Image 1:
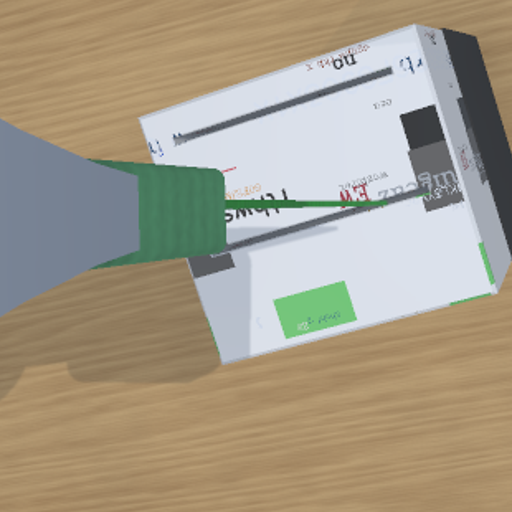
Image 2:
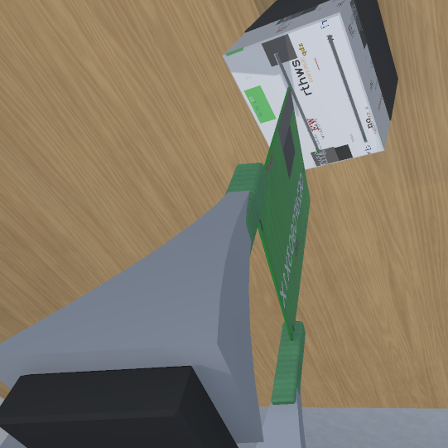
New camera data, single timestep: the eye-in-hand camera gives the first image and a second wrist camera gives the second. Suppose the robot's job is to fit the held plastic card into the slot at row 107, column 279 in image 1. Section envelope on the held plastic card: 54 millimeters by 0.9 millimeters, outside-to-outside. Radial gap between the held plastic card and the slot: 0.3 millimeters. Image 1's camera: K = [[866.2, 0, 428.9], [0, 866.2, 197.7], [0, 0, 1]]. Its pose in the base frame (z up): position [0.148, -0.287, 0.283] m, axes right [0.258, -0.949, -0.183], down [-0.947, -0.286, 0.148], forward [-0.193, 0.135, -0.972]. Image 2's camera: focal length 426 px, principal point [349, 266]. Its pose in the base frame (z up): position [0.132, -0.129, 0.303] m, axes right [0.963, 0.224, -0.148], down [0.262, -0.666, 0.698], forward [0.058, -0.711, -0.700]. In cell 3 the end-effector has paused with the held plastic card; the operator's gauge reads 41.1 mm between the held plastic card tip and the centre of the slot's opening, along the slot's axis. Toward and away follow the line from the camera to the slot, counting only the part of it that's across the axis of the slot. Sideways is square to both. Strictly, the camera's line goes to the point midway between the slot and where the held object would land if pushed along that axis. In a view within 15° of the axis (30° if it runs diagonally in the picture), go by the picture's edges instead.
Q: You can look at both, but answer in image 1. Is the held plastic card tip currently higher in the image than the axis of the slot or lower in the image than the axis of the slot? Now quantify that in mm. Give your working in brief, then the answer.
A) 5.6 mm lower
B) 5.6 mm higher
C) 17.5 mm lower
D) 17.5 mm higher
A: Tip at [243, 206], slot at [279, 107]
Gap along the axis ≈ 41.1 mm
Pushed straight in, it lands at [314, 178]
Its miss has a component of 77.7 px toward the bottom of the picture
Scale that way ≈ 4.44 px/mm
Offset = 77.7 / 4.44 = 17.5 mm
Answer: C
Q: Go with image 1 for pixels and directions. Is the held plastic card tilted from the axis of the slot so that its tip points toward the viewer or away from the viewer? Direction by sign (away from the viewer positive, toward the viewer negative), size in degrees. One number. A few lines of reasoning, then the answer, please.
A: If it were straight, the held plastic card would be seen about 24° from end-on
It's seen about 25° from end-on
Its tail end leans 25 - 24 = 1° away from the viewer, so its tip points toward the viewer
Answer: -1
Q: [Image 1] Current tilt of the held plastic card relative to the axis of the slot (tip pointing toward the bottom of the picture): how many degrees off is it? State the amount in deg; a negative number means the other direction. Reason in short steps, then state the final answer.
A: Tip at [243, 206]
10 mm back along its center line: [218, 207]
If it were straight, that would be at [220, 216]
The difference has a component of 9.2 px toward the top of the picture
At about 5.9 px/mm, that's 9.2 / 5.9 = 1.6 mm
Its tail end leans asin(1.6 / 10) = 9° that way, so its tip points toward the bottom of the picture
Answer: +9
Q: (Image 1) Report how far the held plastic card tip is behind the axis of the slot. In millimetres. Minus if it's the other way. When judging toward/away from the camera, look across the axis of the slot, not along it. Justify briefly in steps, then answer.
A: Image 1: tip at [243, 206], slot at [279, 107]
Image 2: tip at [300, 148], slot at [348, 93]
Let g be the gap along the axis, d the offset away from image 1's camera, and s the offset downward in image 1
s ≈ 17.5 mm
In image 1 it looks 8.9 mm out along the axis: 0.35 g + 0.93 d - 0.12 s = 8.9
In image 2 it looks 29.1 mm out along the axis: 0.41 g - 0.73 d + 0.54 s = 29.1
Solving: g = 41.3 mm, d = -3.7 mm
Answer: -3.7
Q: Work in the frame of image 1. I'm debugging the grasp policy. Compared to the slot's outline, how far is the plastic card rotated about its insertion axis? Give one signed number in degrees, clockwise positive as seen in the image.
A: 14°
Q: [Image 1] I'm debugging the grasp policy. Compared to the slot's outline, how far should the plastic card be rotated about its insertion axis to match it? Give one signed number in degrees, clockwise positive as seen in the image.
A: -14°
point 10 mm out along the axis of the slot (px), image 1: [262, 109]
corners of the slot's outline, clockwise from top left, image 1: [175, 137], [387, 67], [389, 74], [177, 143]
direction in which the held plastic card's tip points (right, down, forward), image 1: [0.23, 0.00, 0.97]
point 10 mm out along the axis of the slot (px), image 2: [345, 101]
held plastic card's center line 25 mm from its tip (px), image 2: [294, 177]
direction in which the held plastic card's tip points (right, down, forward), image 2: [0.00, -0.67, 0.74]
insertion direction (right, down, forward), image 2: [0.15, -0.70, 0.70]
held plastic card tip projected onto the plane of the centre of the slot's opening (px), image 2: [318, 108]
